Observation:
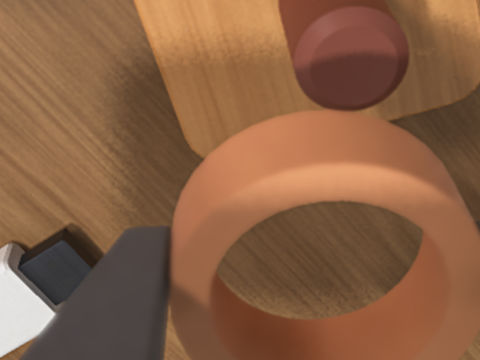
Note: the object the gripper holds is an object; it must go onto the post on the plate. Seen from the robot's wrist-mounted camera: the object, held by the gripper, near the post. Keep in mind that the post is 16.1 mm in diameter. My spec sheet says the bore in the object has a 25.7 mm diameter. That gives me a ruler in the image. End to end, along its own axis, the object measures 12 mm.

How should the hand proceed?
Move the object 11 mm right and 8 mm to the near side. Then guide it straight on.
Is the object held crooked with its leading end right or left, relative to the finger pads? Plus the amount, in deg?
left, 2 deg
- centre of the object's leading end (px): [314, 236]
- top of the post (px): [353, 66]
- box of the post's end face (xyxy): [310, 25, 397, 105]
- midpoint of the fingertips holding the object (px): [318, 239]
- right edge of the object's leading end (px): [457, 197]
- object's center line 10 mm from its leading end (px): [326, 290]
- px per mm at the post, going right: 7.4
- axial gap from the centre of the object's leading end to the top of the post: 25 mm
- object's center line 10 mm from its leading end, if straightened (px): [326, 290]
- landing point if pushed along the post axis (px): [293, 136]
